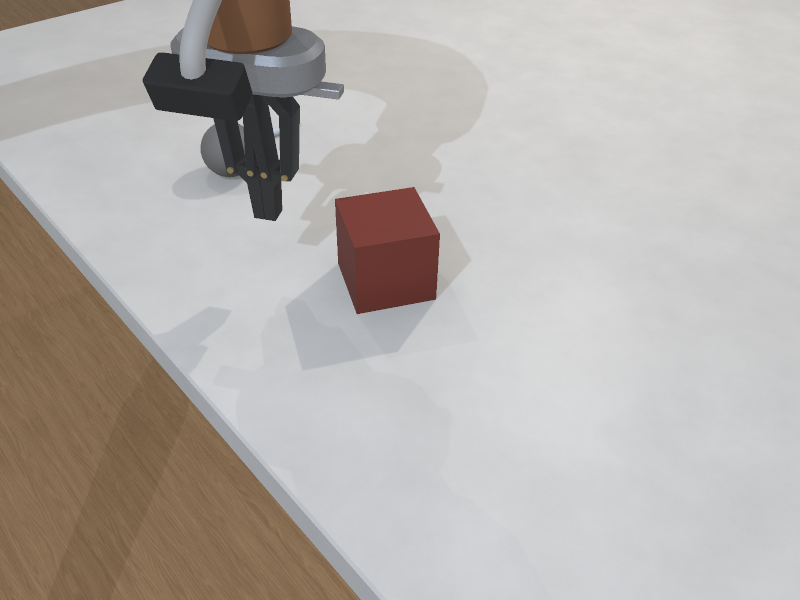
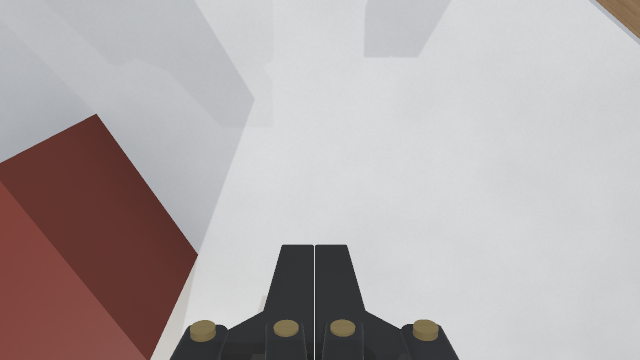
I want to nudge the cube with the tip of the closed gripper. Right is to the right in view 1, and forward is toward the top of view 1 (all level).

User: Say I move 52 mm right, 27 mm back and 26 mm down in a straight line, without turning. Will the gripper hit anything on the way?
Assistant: Yes
